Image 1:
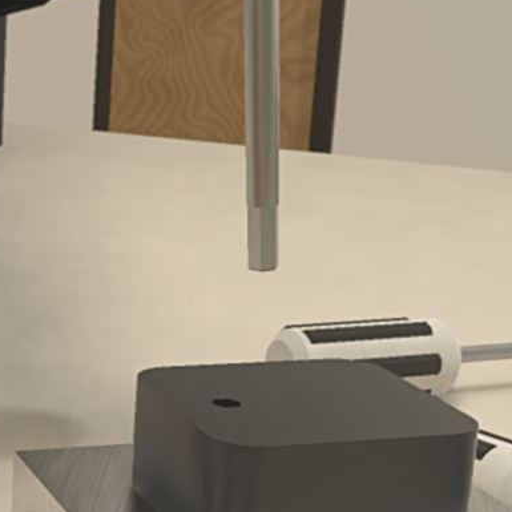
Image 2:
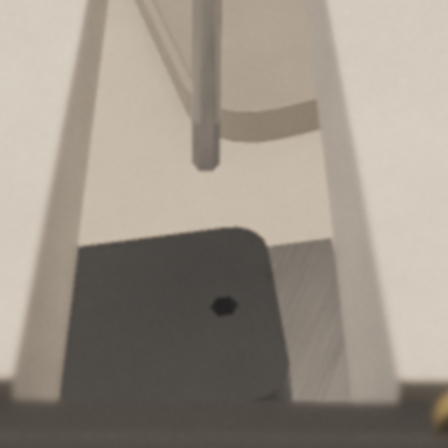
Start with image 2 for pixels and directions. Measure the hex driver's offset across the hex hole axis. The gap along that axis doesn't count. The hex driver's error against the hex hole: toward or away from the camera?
Away
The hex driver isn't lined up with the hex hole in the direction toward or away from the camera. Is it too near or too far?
Too far
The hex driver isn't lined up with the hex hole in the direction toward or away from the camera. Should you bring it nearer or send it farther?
Nearer
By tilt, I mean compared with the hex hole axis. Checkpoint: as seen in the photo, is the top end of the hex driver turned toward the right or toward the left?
right
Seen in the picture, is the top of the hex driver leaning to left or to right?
right
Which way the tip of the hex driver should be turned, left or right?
It should be turned to the right.
